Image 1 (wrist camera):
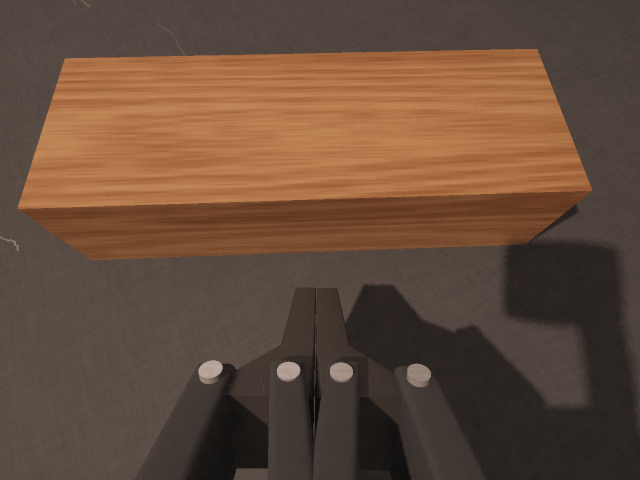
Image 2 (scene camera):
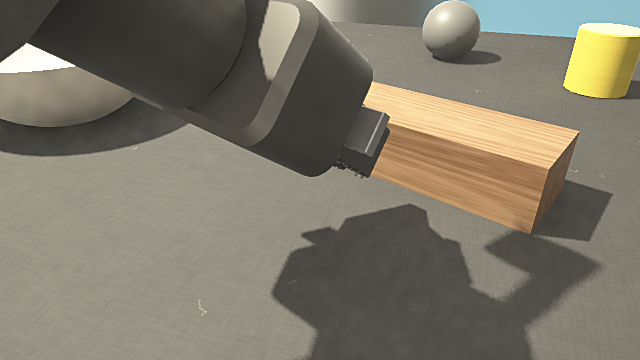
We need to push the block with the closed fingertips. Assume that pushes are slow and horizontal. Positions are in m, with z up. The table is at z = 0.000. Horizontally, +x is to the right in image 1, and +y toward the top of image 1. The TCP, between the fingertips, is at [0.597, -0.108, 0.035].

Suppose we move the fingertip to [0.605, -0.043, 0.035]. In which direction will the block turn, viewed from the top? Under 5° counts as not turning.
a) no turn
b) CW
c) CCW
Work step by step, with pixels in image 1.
The push goes from [315, 320] to [339, 139].
In image 1, it goes mostly up.
The center of mass is at [308, 156]. Projected to the push's height, it's at [308, 133].
The push's line passes right of the center of mass.
Pushing up, right of the center of mass, turns it counterclockwise.
Answer: c

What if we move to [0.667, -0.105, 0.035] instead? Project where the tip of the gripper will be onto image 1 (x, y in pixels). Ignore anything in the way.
[557, 314]

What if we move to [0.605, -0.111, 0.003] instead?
[336, 349]

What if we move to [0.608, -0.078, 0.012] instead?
[344, 253]
